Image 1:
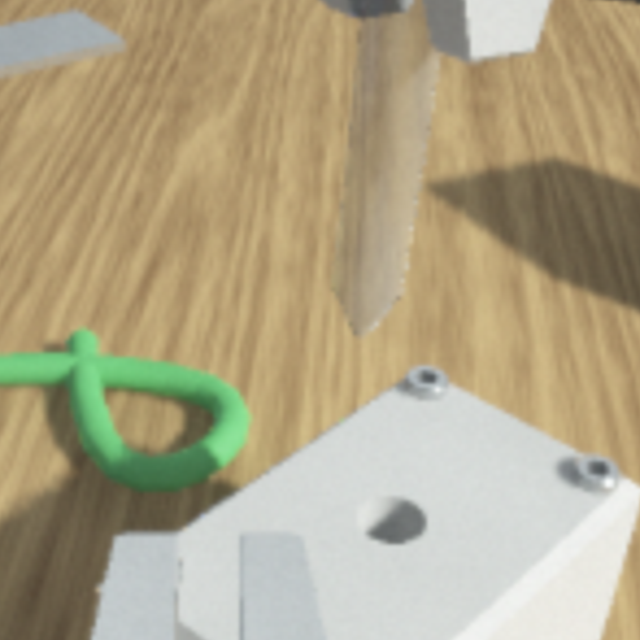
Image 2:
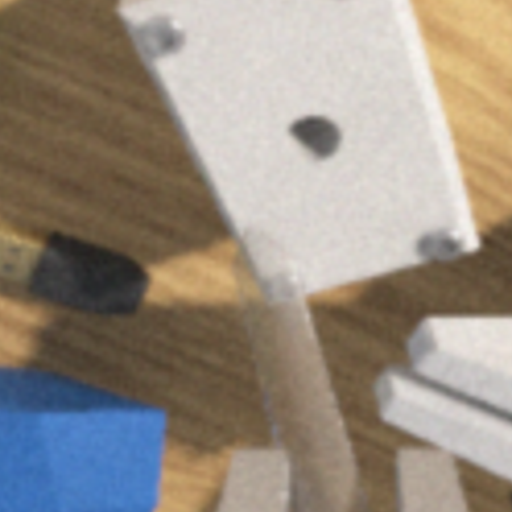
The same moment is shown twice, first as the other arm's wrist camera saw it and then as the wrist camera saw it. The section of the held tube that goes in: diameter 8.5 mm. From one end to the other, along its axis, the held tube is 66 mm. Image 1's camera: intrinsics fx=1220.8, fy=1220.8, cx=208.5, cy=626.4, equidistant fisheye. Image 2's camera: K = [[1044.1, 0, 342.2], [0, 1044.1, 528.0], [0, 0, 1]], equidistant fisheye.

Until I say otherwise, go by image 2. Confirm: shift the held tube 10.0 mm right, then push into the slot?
No. Tilt the held tube's rear end 10° left and 3° towards the camera, pivoting on its tip. Then make that move, and guide it straight in.
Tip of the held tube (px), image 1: (360, 331)
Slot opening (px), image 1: (391, 519)
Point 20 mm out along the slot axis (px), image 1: (404, 396)
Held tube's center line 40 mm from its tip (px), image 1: (399, 52)
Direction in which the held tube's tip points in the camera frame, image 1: [-0.01, 0.55, 0.84]
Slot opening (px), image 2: (313, 139)
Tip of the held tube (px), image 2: (252, 230)
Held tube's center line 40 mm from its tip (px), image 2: (311, 442)
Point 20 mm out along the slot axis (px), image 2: (319, 212)
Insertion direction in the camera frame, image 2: [-0.07, -0.82, 0.58]
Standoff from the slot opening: 23.5 mm
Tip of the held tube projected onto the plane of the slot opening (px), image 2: (251, 142)
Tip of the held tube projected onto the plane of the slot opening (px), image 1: (350, 476)
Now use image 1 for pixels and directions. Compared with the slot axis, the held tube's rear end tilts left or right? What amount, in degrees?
Right, 4°
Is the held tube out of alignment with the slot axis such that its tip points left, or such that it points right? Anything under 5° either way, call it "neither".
neither
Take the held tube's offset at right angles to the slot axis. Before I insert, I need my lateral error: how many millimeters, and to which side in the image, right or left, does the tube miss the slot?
6.0 mm, left
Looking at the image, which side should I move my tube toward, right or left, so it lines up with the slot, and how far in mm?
Right, 6.0 mm
